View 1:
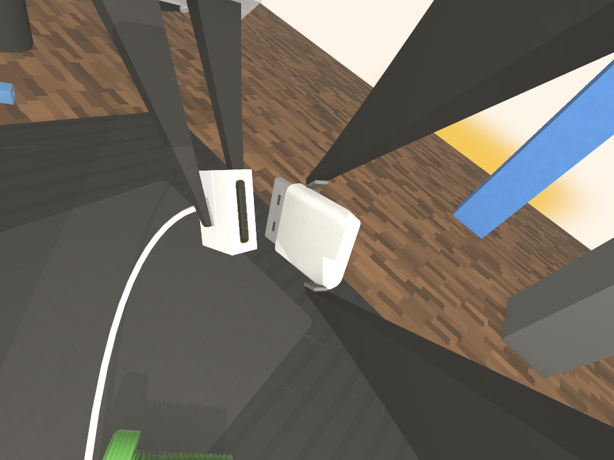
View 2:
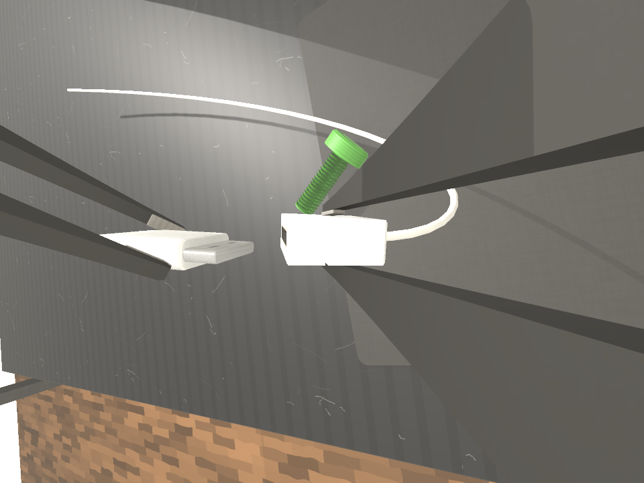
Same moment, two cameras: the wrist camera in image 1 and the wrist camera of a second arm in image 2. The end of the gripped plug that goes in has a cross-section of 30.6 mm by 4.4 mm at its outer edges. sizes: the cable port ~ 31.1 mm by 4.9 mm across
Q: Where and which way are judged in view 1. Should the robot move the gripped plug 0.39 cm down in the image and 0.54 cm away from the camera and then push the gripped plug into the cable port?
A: No. That move goes the wrong way. Tilt the gripped plug's tail end 20° up in the image and 5° towards the camera, pivoting on its leading end. Move the gripped plug 0.39 cm down in the image and 0.54 cm towards the camera. Then slide it straight in.
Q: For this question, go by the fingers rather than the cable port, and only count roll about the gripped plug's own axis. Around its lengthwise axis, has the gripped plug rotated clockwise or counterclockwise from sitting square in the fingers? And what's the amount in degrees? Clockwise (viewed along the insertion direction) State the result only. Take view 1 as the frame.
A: counterclockwise, 13°
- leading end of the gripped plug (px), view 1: x=272, y=208
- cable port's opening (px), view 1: x=242, y=212
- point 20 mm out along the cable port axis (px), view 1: x=267, y=215
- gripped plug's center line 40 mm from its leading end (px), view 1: x=335, y=251
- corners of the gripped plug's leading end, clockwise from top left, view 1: x=274, y=177, x=282, y=176, x=271, y=235, x=264, y=237
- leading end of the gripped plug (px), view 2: x=237, y=251
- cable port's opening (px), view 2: x=283, y=234
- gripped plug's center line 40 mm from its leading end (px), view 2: x=138, y=244
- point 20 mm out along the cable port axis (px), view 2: x=227, y=233
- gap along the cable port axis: 1.65 cm
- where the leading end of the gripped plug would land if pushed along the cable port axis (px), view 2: x=283, y=252
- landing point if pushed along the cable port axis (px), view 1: x=252, y=205
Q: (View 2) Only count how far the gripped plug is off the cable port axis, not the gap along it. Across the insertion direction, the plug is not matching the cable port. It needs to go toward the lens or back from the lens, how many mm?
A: Back from the lens, 1.8 mm.
